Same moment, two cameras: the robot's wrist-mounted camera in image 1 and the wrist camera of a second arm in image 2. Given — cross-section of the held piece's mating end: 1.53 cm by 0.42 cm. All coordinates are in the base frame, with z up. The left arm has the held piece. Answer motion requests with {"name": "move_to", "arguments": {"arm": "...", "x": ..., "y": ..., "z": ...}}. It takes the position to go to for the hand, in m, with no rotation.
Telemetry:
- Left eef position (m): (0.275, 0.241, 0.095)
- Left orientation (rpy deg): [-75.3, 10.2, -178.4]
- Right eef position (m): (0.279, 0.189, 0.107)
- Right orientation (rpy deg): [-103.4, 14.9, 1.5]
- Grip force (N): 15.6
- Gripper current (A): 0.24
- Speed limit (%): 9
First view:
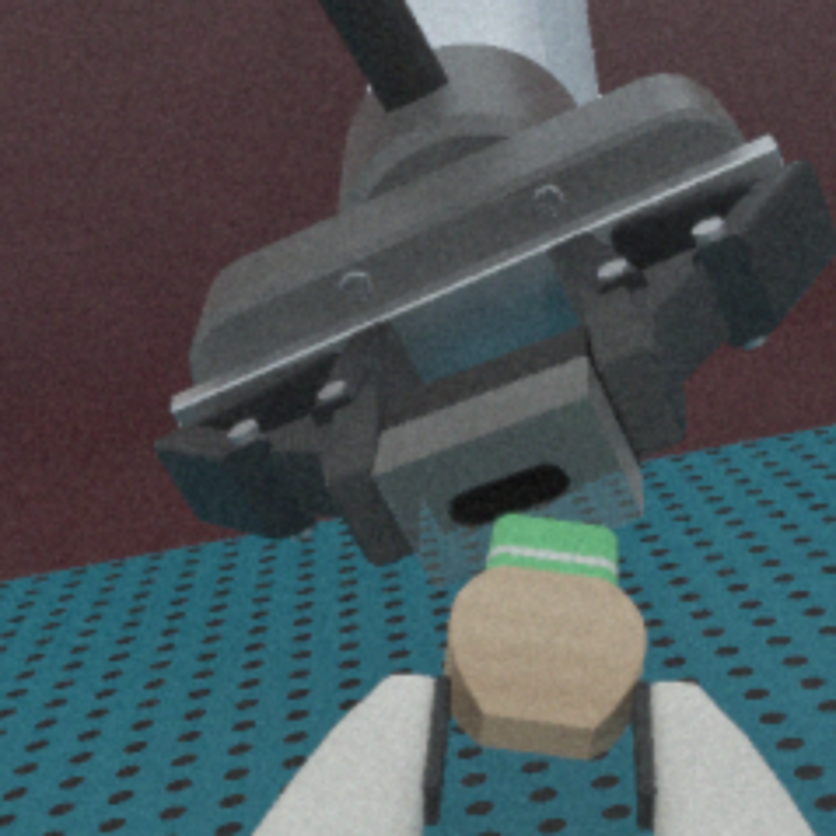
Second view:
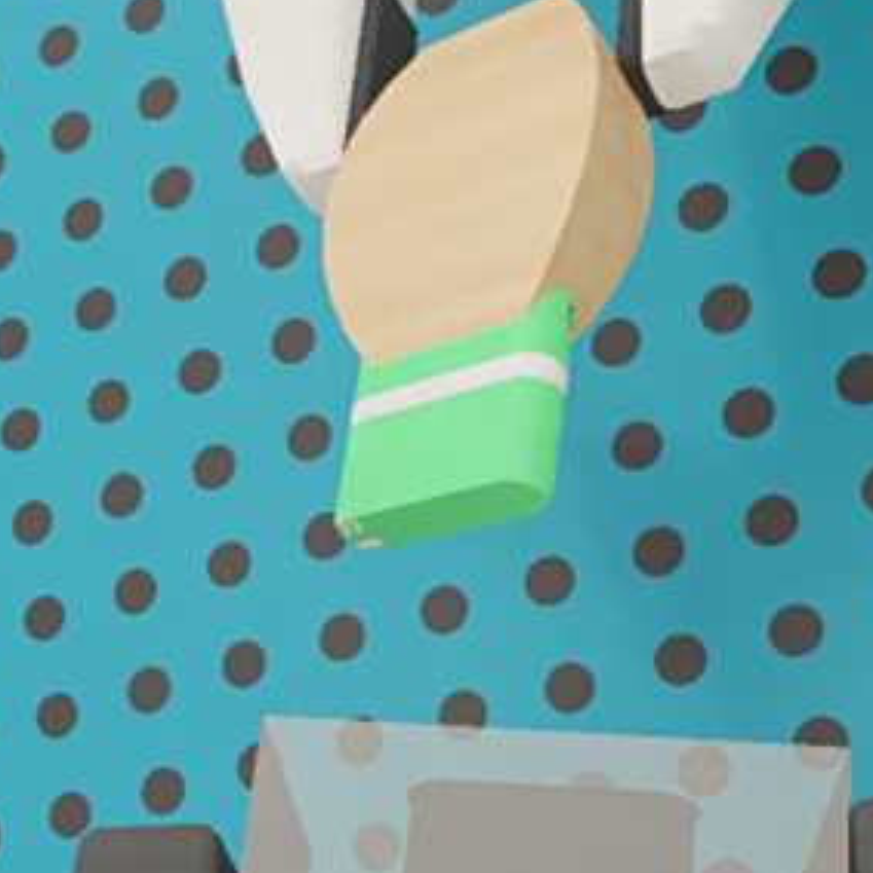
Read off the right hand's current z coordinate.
0.107
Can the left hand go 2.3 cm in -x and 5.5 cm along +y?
{"name": "move_to", "arguments": {"arm": "left", "x": 0.252, "y": 0.296, "z": 0.095}}
